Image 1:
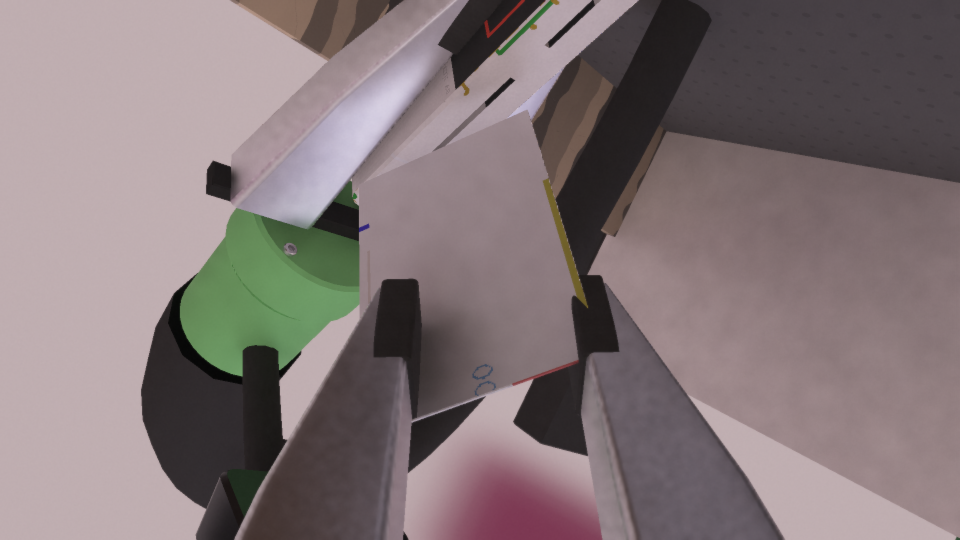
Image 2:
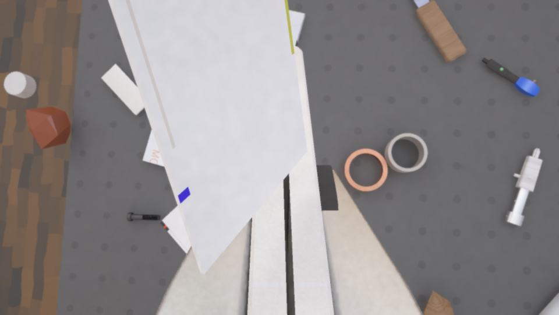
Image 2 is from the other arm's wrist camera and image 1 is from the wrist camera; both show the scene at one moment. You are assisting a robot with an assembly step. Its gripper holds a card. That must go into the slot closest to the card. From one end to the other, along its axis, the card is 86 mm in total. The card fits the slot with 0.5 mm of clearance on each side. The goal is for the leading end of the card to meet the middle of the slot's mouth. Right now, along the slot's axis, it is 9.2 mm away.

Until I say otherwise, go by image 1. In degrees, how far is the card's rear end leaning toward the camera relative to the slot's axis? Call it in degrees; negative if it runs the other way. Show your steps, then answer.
If it were straight, the card would be seen about 50° from end-on
It's seen about 36° from end-on
Its rear end leans 50 - 36 = 14° toward the camera, so its tip points away from the camera
So: 14

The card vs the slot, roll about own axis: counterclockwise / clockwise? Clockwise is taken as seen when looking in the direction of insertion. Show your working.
Across its tip, its midline runs from [363, 183] to [523, 112]
Matched to the slot, that would run from [392, 206] to [497, 83]
So it's rolled about 28° clockwise
So: Clockwise

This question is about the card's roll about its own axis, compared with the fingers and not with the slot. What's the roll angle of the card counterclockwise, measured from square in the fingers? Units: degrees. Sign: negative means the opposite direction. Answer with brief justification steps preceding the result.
Across its tip, its midline runs from [363, 183] to [523, 112]
Square in the fingers, that would run from [351, 156] to [529, 141]
So it's rolled about 23° counterclockwise
So: 23

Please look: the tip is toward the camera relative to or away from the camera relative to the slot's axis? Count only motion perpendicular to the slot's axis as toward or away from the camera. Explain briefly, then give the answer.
Image 1: tip at [441, 148], slot at [452, 136]
Image 2: tip at [263, 201], slot at [288, 229]
Let g be the gap along the axis, d the offset away from image 1's camera, and s the offset to the right in image 1
s ≈ -3.7 mm
In image 1 it looks 3.1 mm out along the axis: 0.75 g + 0.66 d + 0.01 s = 3.1
In image 2 it looks 6.9 mm out along the axis: 0.64 g - 0.54 d + 0.55 s = 6.9
Solving: g = 9.2 mm, d = -5.7 mm
So: Toward
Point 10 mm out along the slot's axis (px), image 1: [455, 161]
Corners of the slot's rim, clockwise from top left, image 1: [398, 183], [509, 78], [514, 81], [403, 185]
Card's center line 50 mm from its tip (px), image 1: [459, 272]
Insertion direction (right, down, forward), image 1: [-0.13, -0.85, 0.50]
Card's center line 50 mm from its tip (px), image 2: [222, 4]
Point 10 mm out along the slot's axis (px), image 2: [288, 204]
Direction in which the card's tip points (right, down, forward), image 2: [0.15, 0.86, 0.50]
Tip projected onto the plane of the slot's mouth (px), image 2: [264, 224]
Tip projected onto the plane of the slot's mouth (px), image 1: [438, 124]

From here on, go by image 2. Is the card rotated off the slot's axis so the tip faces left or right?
Right

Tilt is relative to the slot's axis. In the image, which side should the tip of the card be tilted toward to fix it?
Left
